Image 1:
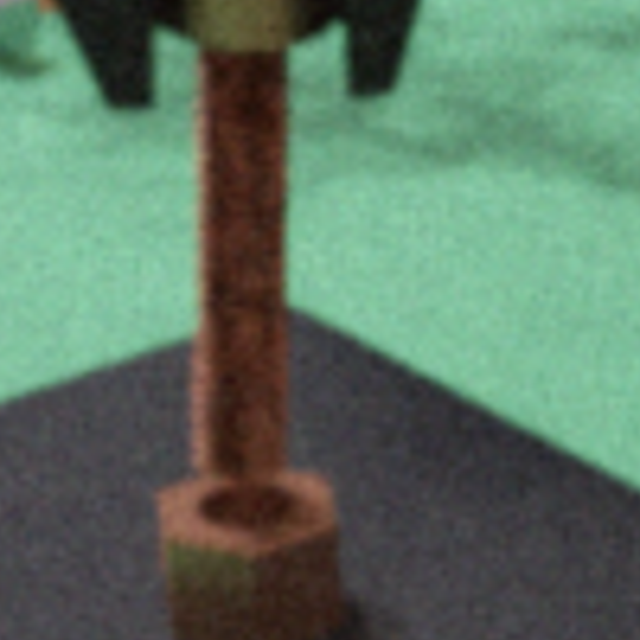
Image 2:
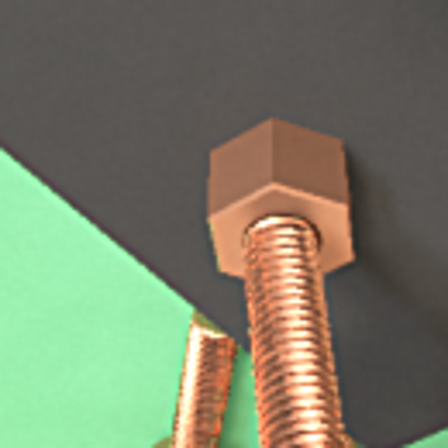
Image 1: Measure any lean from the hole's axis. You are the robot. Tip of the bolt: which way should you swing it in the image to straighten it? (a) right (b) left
a
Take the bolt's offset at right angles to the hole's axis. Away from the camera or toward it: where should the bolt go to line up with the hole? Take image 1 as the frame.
Toward it
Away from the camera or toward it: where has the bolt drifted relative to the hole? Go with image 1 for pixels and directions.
Away from it
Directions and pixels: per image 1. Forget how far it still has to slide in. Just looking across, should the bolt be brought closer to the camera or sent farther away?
closer
